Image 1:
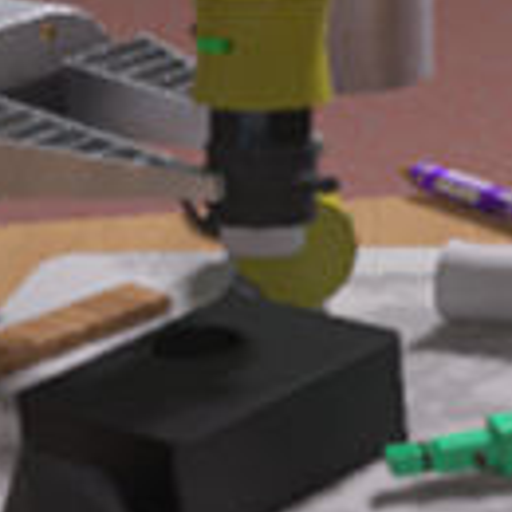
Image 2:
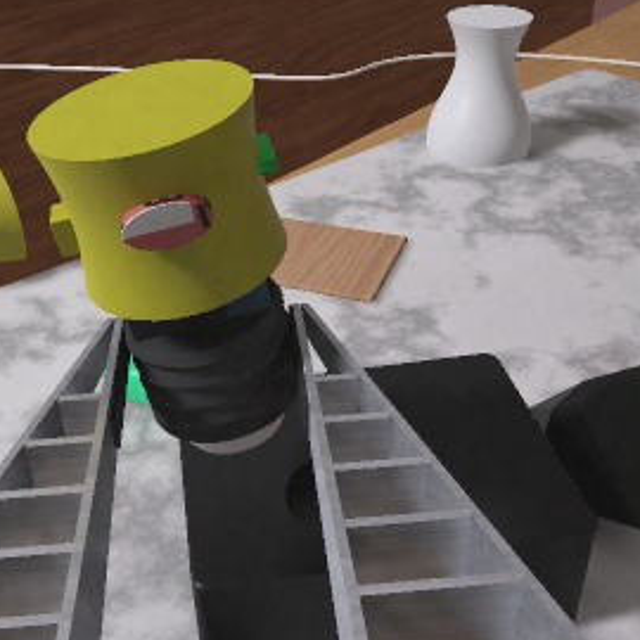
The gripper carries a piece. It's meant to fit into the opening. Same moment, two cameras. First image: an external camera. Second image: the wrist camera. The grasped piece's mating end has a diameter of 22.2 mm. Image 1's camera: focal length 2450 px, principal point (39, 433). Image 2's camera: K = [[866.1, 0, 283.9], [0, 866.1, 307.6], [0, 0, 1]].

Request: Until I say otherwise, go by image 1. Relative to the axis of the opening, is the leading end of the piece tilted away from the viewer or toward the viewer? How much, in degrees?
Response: 7° toward

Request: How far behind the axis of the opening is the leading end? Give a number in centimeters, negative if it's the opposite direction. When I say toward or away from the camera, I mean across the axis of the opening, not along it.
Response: 1.1

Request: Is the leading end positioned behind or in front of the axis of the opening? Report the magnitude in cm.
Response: 1.1 cm behind
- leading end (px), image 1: (260, 248)
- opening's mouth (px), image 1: (197, 342)
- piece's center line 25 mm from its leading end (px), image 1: (260, 155)
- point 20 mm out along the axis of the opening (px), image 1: (189, 273)
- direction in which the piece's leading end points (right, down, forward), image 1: [0.03, 0.96, 0.28]
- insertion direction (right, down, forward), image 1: [0.13, 0.91, 0.39]
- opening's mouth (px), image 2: (342, 493)
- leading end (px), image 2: (235, 416)
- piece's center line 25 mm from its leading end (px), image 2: (206, 322)
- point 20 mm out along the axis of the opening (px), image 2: (343, 423)
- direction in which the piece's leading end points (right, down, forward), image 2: [0.19, 0.80, 0.58]
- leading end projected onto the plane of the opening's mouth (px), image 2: (241, 488)
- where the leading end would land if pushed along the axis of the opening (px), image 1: (268, 320)

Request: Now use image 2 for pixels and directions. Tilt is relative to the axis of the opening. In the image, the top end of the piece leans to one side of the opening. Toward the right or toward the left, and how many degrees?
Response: Toward the left, 9°

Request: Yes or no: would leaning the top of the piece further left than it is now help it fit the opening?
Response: no
